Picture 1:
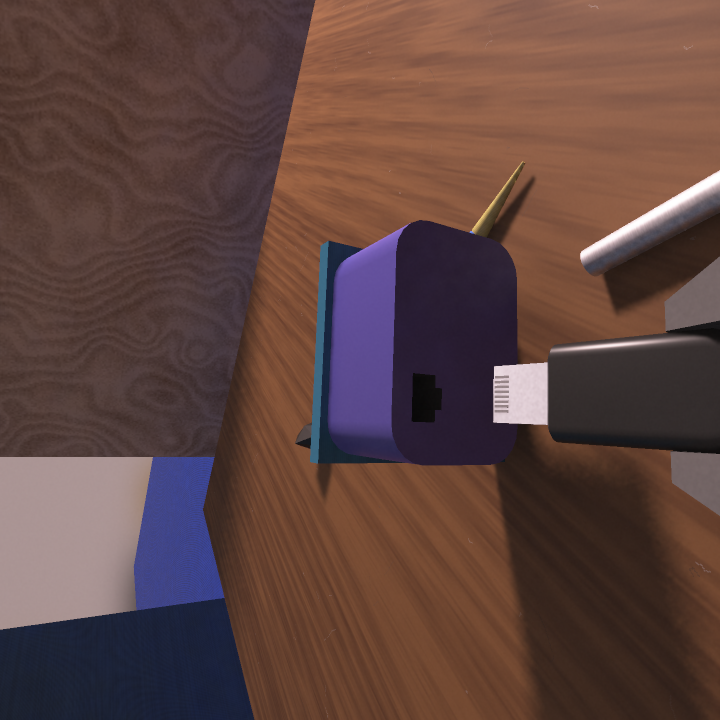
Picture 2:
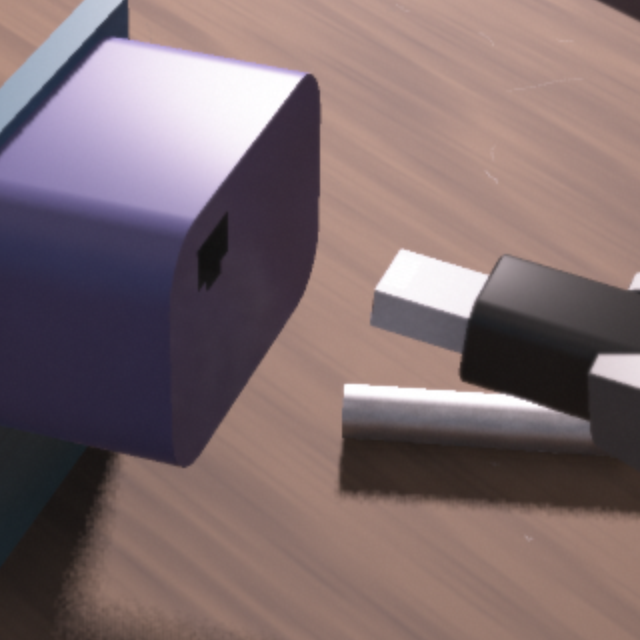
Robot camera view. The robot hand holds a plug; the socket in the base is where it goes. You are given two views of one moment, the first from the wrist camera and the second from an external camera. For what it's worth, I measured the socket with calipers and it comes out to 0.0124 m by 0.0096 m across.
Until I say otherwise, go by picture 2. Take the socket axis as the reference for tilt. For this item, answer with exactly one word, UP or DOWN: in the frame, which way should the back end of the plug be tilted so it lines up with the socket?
UP

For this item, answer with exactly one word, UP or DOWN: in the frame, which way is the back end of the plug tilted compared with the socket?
DOWN

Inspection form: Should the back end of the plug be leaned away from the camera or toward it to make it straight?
The back end should be leaned 3° toward the camera.

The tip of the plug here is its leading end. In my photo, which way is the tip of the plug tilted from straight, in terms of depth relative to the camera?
Toward the camera

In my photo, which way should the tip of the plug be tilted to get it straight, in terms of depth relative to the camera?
Away from the camera
